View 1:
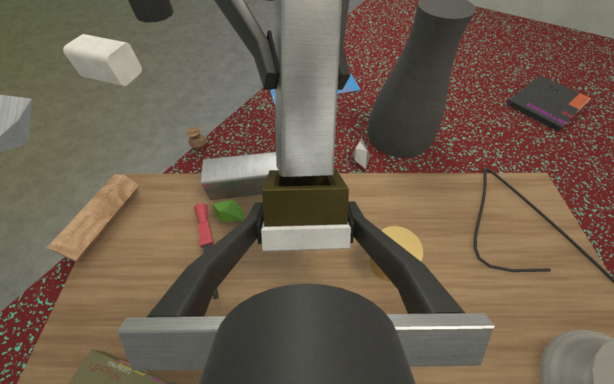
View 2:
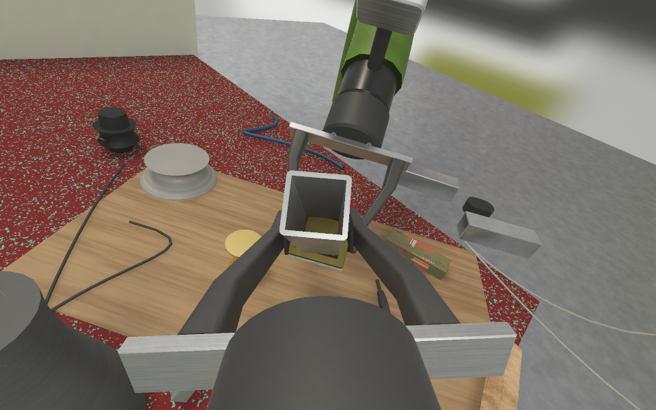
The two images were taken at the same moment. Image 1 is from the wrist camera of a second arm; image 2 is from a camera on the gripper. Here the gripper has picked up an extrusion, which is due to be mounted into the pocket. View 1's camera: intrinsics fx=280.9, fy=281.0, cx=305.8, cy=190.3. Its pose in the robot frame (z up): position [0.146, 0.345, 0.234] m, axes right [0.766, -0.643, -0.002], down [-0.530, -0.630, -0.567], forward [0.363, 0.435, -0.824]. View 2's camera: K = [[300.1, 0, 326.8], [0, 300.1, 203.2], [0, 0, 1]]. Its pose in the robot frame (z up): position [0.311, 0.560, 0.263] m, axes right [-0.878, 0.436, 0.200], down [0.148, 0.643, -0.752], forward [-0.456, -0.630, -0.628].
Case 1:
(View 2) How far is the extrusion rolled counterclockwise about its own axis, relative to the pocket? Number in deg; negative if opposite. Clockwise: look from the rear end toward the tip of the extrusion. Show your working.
Across its tip, its midline runs from [301, 232] to [340, 235]
Matched to the pocket, that would run from [302, 228] to [340, 239]
So it's rolled about 10° counterclockwise
Answer: 10
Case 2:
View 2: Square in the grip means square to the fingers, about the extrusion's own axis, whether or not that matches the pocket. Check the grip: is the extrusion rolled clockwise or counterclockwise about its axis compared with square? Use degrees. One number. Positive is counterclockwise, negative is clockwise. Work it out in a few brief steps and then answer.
Across its tip, its midline runs from [301, 232] to [340, 235]
Square in the fingers, that would run from [301, 234] to [340, 233]
So it's rolled about 7° clockwise
Answer: -7
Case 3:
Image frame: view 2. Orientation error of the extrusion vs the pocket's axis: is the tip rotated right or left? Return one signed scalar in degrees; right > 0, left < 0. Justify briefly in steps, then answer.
Tip at [321, 233]
50 mm back along its center line: [319, 222]
If it were straight, that would be at [321, 223]
The difference has a component of 2.3 px left
At about 1.66 px/mm, that's 2.3 / 1.66 = 1.4 mm
Its rear end leans asin(1.4 / 50) = 2° that way, so its tip points right
Answer: 2
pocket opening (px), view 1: [304, 178]
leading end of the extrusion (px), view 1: [303, 169]
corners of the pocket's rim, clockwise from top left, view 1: [280, 172], [326, 171], [332, 184], [277, 185]
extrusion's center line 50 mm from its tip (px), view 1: [304, 81]
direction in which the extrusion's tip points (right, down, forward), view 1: [-0.02, 0.96, 0.30]
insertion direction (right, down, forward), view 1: [0.01, 0.95, 0.30]
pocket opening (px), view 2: [321, 231]
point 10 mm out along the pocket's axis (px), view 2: [321, 229]
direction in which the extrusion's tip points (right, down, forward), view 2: [0.00, 0.23, 0.97]
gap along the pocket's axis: 4.5 mm
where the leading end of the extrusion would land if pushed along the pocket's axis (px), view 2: [321, 234]
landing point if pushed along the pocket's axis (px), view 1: [303, 177]
